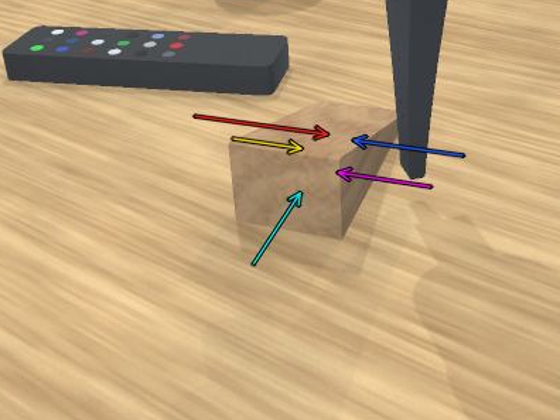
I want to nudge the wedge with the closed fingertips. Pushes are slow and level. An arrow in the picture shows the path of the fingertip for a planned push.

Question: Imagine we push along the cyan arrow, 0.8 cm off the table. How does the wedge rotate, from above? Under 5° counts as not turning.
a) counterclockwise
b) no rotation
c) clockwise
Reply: b
